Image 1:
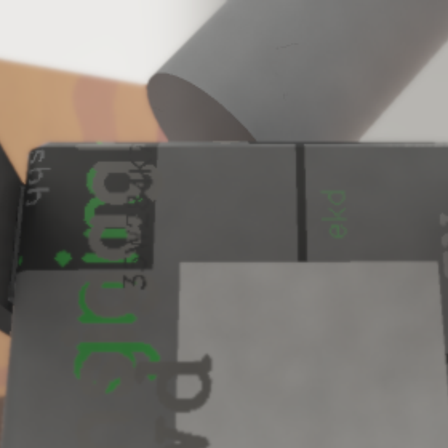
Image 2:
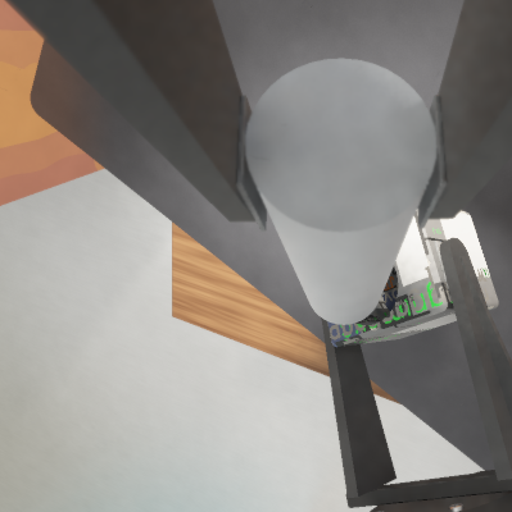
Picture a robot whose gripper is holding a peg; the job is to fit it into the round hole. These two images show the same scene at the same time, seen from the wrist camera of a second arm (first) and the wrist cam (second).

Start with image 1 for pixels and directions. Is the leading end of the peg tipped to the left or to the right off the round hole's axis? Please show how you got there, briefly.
Leading end at (218, 155)
30 mm back along its center line: (332, 34)
If it were straight, that would be at (220, 3)
The difference has a component of 111.3 px to the right
At about 5.77 px/mm, that's 111.3 / 5.77 = 19.3 mm
Its back end leans asin(19.3 / 30) = 40° that way, so its leading end points to the left
=> Left
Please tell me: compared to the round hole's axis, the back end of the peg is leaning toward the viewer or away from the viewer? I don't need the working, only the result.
Toward
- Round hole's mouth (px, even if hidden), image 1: (238, 210)
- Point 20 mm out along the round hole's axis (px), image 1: (238, 101)
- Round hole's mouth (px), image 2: (365, 285)
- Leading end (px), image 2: (344, 286)
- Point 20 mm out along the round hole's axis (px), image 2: (334, 285)
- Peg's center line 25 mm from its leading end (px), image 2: (343, 274)
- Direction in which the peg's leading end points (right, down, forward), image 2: [-0.04, 0.28, 0.96]
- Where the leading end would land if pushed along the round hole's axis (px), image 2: (359, 287)
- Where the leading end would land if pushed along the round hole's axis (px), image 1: (217, 212)
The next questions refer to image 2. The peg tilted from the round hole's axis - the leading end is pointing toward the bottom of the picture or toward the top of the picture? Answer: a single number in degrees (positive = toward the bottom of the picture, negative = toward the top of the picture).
10
